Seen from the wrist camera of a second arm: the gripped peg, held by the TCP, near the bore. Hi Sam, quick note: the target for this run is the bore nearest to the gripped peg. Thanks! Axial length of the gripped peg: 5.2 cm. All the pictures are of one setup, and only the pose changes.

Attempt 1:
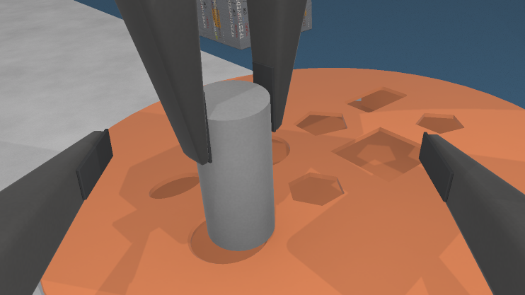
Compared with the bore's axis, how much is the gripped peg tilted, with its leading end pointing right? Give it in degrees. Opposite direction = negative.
-1

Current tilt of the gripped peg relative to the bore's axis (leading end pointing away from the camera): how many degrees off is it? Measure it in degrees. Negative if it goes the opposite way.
6
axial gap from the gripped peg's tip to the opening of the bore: 2.3 mm

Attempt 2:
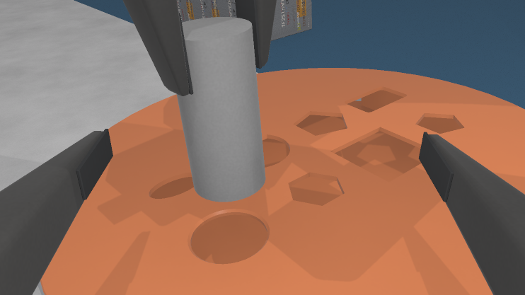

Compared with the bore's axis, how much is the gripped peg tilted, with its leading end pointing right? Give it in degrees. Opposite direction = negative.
0

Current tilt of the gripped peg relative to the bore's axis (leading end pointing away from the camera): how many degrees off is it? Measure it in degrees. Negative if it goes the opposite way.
0
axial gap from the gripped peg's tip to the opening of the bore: 21.8 mm

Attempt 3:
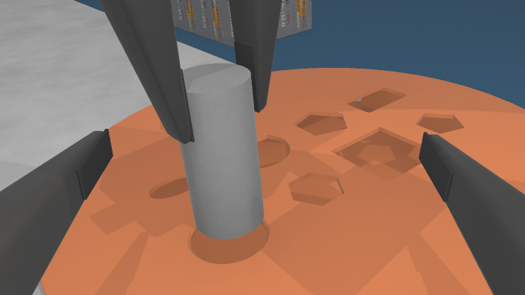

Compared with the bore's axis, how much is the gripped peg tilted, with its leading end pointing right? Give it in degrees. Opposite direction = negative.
0

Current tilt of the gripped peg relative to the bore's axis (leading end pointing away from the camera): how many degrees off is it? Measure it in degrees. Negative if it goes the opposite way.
0
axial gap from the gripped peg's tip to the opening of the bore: 7.7 mm

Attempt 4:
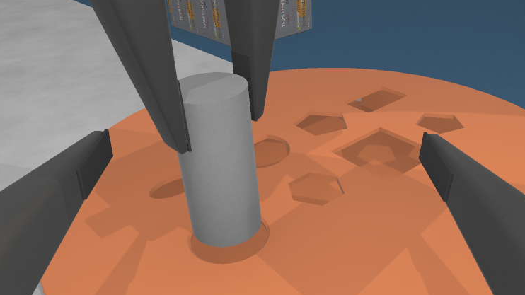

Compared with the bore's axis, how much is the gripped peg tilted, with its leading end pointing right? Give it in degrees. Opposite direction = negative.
0

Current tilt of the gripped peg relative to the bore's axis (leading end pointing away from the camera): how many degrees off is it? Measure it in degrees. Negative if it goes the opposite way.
0
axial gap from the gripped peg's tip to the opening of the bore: 5.0 mm

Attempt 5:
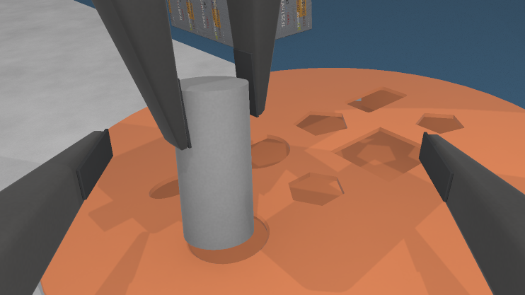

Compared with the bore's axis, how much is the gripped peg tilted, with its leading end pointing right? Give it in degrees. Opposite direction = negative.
-5

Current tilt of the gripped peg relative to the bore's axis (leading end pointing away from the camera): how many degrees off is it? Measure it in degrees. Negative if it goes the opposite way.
-10
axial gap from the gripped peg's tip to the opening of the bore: 4.7 mm

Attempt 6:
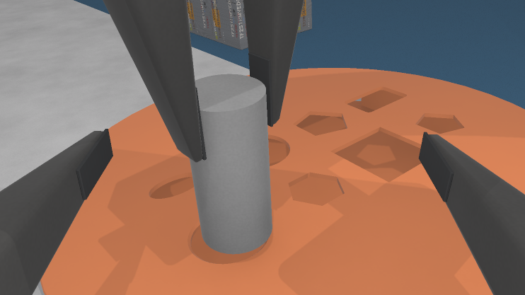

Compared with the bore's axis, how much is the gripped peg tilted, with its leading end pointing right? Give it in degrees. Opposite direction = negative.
-1

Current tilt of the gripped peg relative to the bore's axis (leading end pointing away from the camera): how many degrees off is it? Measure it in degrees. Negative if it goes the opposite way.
3
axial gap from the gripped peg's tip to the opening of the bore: 6.1 mm
